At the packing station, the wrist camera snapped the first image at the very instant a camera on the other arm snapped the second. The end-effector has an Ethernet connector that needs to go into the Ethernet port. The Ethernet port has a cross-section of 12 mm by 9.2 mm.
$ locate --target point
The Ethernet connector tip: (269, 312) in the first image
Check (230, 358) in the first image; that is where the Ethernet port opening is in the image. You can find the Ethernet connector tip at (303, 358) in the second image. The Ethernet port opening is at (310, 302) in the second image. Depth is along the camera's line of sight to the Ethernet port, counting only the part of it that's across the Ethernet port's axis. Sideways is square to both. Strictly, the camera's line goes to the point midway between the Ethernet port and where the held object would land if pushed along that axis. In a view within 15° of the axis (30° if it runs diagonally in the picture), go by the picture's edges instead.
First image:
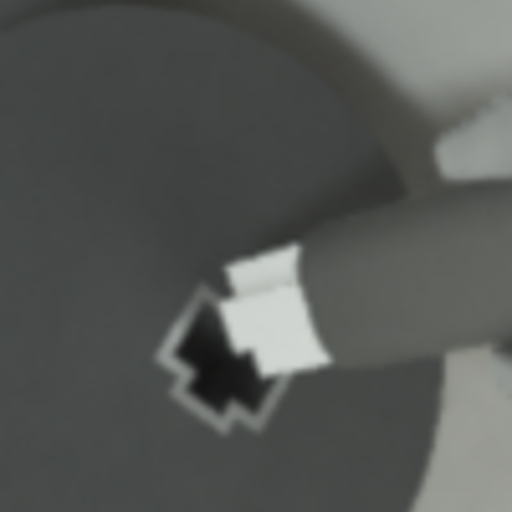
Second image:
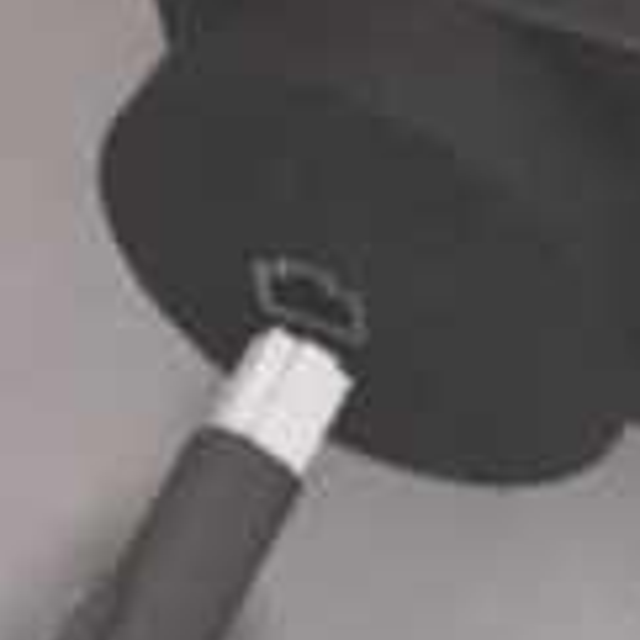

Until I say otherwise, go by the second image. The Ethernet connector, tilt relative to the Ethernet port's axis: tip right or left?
Left
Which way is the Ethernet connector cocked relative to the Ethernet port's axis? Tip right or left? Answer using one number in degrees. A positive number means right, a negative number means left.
-3
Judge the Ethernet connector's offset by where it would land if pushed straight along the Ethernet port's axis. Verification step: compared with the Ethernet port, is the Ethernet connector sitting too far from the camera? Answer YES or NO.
YES
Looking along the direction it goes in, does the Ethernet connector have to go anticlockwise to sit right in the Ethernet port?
Yes
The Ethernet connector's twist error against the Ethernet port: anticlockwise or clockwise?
The twist error is clockwise.
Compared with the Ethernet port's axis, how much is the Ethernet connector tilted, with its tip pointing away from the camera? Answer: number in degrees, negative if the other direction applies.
-7
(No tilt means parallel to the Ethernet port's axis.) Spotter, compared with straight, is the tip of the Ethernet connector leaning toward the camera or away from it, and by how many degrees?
Toward the camera, 7°
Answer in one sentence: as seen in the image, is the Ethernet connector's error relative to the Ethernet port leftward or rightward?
Its error is rightward.
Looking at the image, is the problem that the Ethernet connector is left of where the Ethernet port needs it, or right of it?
It's right of it.
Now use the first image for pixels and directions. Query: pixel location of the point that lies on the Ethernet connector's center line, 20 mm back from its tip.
(383, 285)
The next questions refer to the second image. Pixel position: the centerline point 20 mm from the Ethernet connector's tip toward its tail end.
(229, 493)
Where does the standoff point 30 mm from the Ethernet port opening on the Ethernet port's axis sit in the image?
(189, 489)
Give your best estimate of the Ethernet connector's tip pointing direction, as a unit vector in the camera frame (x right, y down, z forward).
[0.39, -0.80, 0.45]
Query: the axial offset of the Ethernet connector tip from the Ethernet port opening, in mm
5
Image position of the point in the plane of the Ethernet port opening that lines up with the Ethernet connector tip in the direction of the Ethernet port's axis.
(321, 329)
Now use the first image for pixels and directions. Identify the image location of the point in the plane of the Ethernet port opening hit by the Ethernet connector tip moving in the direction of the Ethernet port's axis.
(247, 313)
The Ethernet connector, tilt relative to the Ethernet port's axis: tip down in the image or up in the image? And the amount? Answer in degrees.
6 degrees down
